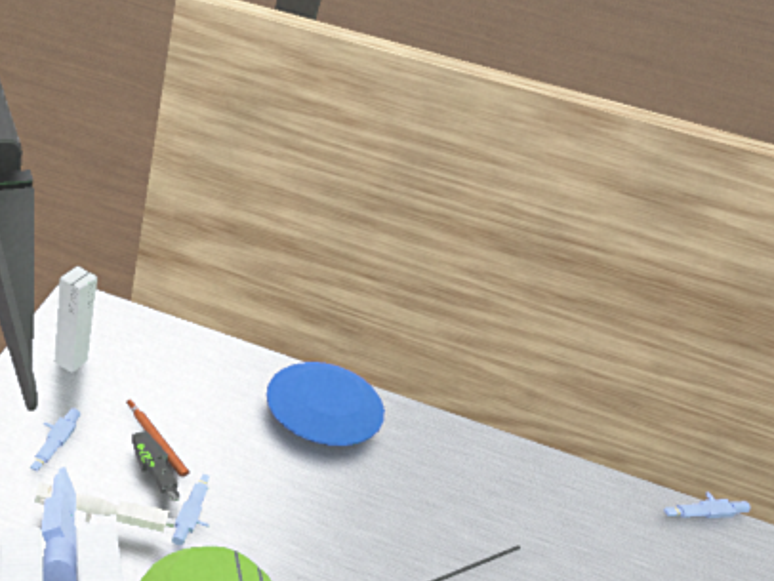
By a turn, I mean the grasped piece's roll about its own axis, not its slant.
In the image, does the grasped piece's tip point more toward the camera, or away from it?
away

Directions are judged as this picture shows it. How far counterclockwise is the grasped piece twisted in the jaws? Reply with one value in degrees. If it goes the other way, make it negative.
18

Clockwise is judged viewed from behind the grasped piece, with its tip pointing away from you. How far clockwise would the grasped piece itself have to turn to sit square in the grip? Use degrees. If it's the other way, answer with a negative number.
18

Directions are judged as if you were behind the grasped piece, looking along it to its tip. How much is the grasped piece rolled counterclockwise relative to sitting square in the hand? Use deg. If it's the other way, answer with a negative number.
18

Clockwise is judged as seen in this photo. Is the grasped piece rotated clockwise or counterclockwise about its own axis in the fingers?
counterclockwise
